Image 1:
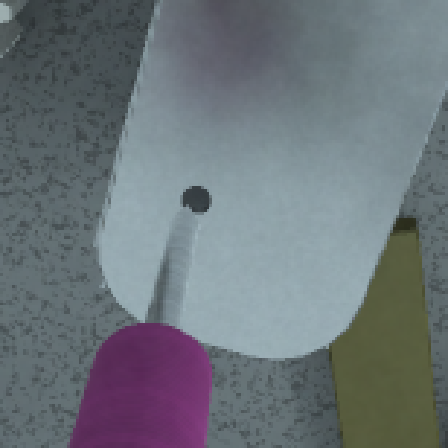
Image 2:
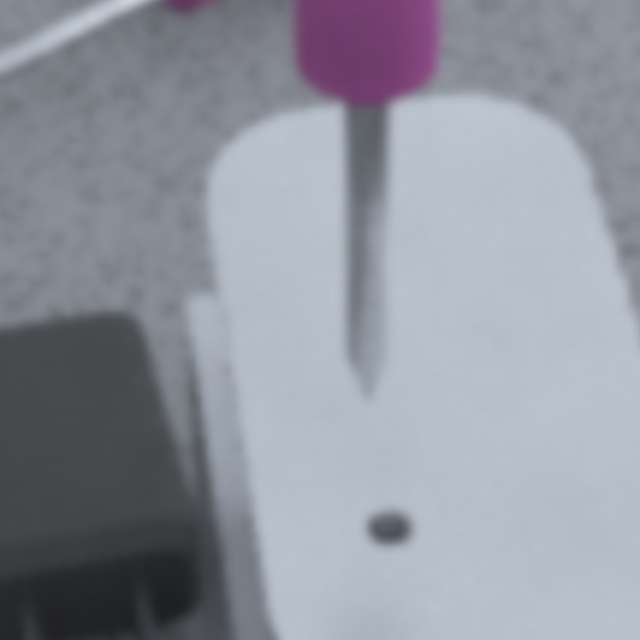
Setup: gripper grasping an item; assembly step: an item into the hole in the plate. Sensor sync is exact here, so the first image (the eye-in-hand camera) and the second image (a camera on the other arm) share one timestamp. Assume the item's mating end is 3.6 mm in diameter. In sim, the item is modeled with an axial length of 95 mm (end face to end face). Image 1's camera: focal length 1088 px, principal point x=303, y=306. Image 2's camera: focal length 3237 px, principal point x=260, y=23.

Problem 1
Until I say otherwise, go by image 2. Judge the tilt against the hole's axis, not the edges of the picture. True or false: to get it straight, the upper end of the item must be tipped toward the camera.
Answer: False

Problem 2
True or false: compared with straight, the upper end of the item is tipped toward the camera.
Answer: True

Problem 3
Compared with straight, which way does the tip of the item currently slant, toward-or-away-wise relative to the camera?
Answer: Away from the camera

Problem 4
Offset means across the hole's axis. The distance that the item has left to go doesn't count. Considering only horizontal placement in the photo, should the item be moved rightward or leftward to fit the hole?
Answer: It should be moved rightward.

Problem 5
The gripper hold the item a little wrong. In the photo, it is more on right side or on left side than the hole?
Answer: Left side

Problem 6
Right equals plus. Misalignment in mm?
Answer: -1.8 mm

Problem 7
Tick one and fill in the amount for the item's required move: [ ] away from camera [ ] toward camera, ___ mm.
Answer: Toward camera, 3.3 mm

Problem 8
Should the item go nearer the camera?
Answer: Yes
